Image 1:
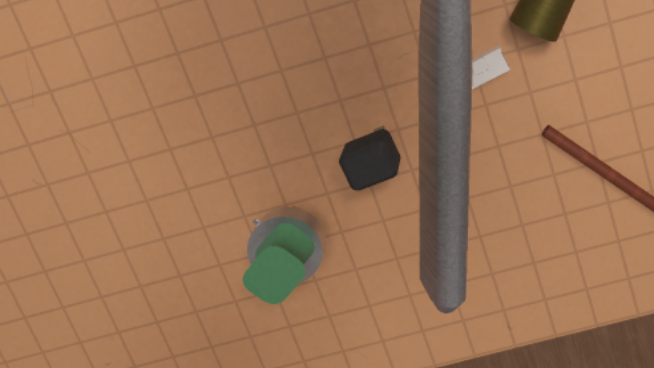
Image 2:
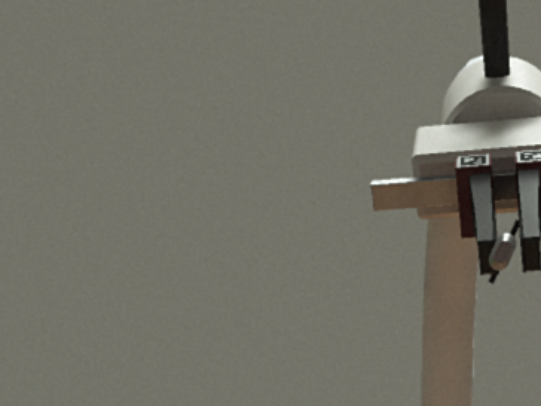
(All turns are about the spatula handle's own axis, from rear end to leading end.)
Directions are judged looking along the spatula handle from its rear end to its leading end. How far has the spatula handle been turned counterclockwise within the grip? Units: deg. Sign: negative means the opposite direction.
28
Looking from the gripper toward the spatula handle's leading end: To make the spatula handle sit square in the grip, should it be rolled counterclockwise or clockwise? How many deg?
Clockwise, 28 deg
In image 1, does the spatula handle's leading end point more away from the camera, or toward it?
Away
